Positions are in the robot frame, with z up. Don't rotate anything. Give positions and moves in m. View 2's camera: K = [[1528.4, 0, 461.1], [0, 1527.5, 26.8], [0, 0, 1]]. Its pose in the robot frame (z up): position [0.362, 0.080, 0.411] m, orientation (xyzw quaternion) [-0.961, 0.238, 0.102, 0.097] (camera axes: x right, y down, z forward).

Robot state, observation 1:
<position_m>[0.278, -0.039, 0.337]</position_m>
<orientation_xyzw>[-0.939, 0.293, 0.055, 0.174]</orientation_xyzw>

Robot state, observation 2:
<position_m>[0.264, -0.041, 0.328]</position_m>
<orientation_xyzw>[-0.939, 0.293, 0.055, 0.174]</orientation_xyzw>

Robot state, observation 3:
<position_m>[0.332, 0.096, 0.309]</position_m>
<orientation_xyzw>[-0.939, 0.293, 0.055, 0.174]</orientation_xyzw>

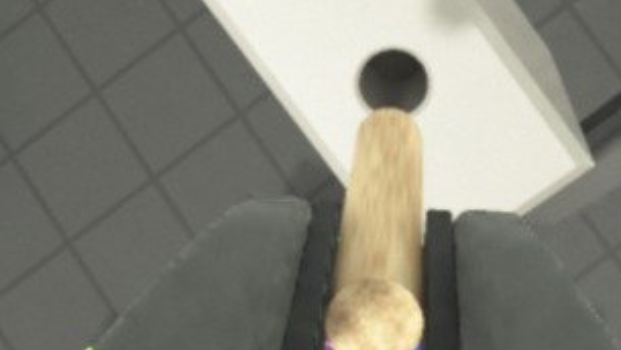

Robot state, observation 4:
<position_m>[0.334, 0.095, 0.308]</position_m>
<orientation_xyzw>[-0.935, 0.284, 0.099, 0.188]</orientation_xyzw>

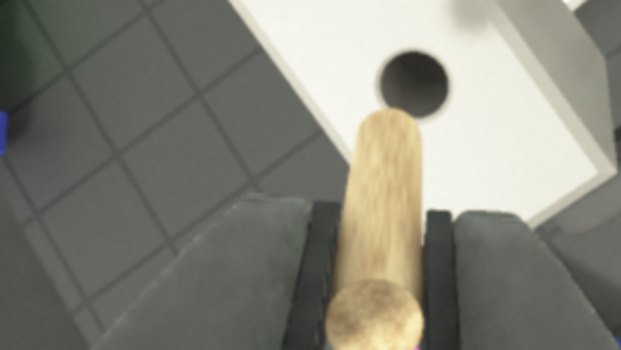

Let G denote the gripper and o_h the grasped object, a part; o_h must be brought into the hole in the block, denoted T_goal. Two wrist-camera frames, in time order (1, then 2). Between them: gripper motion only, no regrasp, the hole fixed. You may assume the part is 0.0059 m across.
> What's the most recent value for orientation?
[-0.935, 0.284, 0.099, 0.188]
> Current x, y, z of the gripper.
[0.334, 0.095, 0.308]
